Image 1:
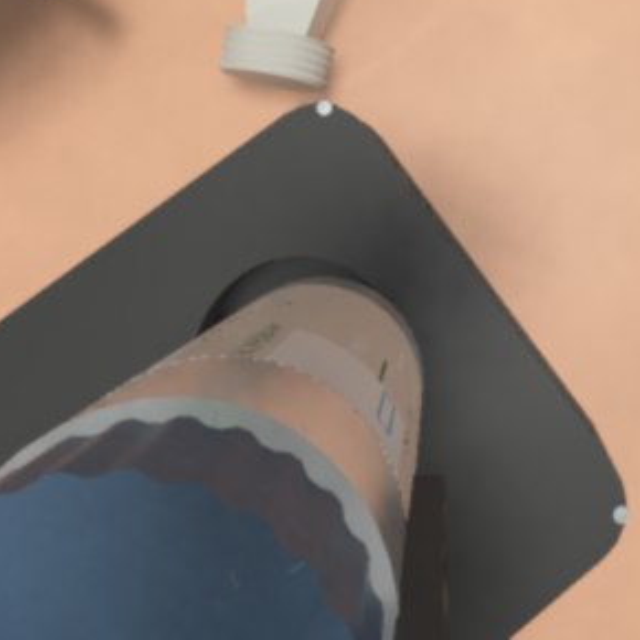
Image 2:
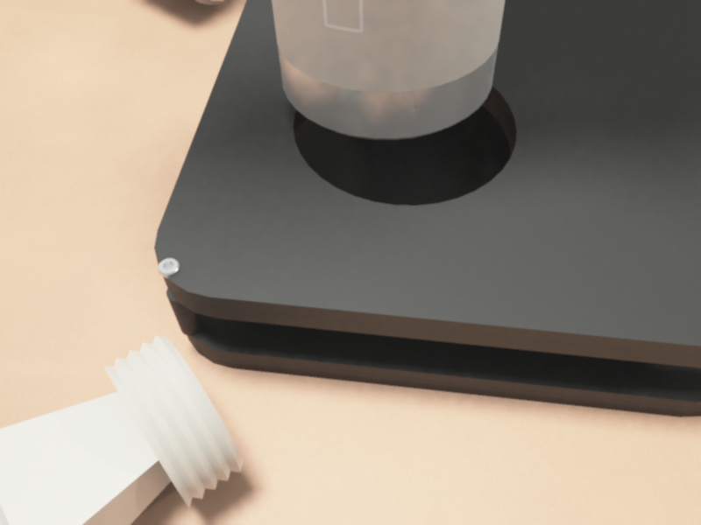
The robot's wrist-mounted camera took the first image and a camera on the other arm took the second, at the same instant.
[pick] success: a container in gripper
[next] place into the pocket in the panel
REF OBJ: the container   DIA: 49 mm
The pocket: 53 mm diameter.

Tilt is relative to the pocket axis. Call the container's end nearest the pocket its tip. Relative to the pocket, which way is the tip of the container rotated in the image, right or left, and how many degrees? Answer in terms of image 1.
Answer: Left, 4.1 degrees
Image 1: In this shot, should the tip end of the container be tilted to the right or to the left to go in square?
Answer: It should be tilted to the right.
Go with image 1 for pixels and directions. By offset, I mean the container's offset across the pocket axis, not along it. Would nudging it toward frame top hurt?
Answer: No
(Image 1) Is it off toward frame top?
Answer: No
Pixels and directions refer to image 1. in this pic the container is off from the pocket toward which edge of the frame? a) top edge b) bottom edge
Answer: b
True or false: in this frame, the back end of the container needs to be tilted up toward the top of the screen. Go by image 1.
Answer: True
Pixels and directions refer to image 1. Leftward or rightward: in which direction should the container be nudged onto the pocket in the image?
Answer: Leftward
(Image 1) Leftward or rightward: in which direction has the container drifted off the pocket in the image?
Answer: Rightward
